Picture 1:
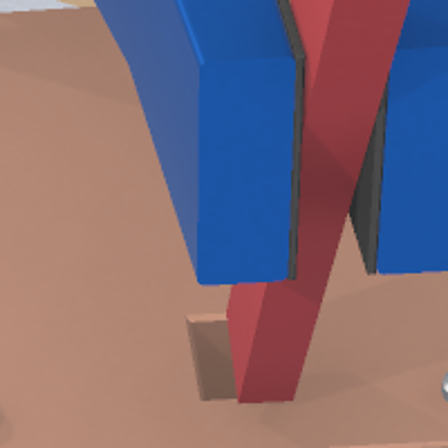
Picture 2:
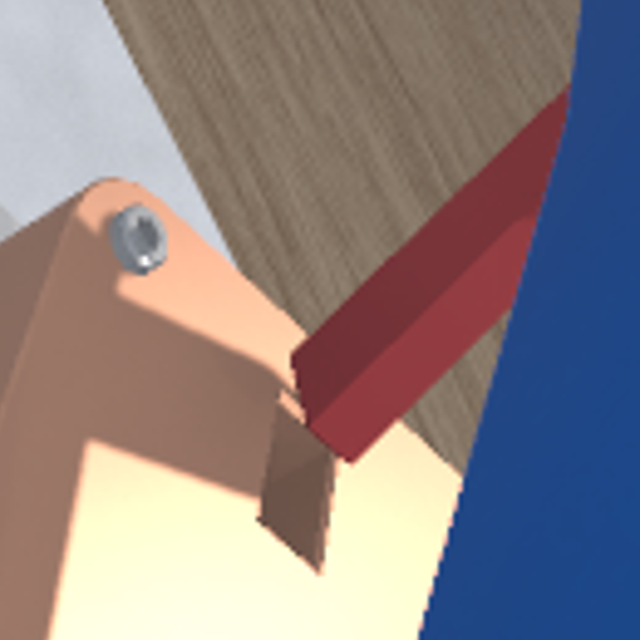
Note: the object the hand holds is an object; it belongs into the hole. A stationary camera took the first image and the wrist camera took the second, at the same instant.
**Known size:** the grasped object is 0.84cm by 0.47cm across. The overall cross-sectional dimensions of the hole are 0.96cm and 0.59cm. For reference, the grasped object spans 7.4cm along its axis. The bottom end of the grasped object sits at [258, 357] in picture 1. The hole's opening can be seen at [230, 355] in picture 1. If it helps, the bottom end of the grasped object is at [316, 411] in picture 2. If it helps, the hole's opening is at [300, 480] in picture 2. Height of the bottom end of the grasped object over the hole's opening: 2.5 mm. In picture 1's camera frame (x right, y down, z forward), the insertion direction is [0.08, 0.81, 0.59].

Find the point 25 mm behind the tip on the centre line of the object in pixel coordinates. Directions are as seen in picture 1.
[290, 230]

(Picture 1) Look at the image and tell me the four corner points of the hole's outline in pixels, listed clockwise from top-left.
[190, 318], [255, 314], [272, 392], [205, 396]

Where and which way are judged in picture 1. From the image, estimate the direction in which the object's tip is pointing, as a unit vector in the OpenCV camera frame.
[0.07, 0.53, 0.85]

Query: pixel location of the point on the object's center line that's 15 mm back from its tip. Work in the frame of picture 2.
[474, 256]

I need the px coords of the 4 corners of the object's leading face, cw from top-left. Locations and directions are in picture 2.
[286, 357], [328, 394], [348, 468], [304, 429]

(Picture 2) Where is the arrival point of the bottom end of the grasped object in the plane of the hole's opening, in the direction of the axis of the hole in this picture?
[289, 427]

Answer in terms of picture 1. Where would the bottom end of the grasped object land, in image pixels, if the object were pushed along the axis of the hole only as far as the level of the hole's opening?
[258, 378]

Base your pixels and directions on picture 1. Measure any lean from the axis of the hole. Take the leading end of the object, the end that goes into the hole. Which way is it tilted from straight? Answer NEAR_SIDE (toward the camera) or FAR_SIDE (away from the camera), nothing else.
FAR_SIDE

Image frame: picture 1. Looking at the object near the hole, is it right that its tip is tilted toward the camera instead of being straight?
No

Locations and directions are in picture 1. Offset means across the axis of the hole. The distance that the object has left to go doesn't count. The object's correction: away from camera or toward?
Away from the camera.

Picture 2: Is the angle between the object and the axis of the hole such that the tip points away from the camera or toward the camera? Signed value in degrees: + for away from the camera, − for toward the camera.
-17

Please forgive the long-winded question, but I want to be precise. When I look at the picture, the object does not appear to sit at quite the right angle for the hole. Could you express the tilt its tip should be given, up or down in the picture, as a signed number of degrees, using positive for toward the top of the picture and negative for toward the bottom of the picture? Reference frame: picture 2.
+14°

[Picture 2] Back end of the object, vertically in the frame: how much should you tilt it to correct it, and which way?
14°, down
